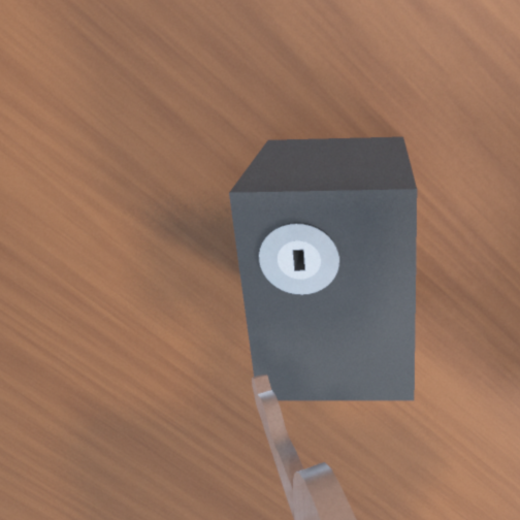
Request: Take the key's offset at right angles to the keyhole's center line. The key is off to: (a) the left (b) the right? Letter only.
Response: a
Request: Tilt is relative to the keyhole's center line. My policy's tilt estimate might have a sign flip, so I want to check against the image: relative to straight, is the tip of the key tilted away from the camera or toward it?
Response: The tip is tilted away from the camera.
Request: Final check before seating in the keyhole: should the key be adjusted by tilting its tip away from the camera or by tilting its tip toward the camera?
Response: It should be adjusted by tilting its tip 14.5° toward the camera.
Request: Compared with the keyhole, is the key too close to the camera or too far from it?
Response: Too far
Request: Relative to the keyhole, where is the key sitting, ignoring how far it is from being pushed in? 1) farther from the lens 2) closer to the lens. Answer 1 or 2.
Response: 1
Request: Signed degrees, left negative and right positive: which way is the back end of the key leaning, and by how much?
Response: +22.5°
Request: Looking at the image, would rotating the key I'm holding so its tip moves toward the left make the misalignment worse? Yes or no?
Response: Yes
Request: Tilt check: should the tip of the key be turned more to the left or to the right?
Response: right
